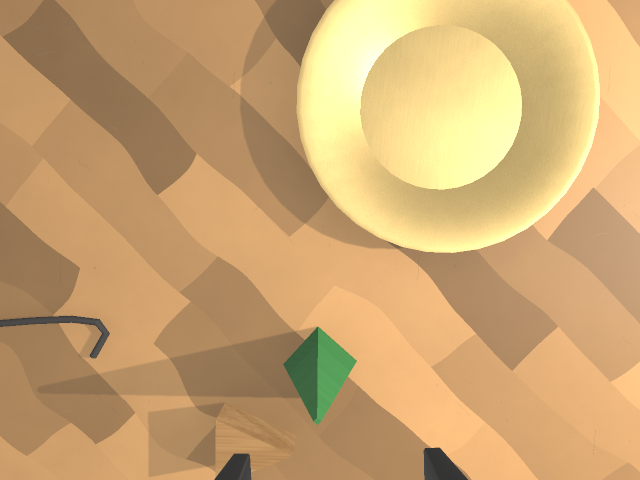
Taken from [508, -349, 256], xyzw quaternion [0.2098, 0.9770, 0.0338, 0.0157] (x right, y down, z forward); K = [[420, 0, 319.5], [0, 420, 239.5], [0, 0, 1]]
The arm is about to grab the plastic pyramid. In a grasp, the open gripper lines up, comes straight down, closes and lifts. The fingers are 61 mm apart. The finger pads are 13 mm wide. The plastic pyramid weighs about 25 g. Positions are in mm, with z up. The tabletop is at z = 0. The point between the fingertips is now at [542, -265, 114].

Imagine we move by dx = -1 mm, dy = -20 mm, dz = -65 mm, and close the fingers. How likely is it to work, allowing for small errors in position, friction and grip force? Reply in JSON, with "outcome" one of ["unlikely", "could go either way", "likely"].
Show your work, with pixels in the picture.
Open fingertips: [260, 353] and [381, 349]
Their height above the table: 50 mm
Way in: clear.
Between the pads: nothing. They close 9 mm to the side of it.
Answer: {"outcome": "unlikely"}

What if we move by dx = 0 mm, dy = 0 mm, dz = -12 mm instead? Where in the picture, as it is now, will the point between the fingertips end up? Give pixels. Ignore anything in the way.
[336, 447]

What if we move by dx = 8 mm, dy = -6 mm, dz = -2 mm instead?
[308, 456]

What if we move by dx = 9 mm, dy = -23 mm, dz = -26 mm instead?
[292, 387]

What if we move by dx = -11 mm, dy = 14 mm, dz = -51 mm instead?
[367, 417]

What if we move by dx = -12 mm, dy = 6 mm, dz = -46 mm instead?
[363, 406]

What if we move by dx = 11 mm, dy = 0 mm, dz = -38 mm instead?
[312, 423]
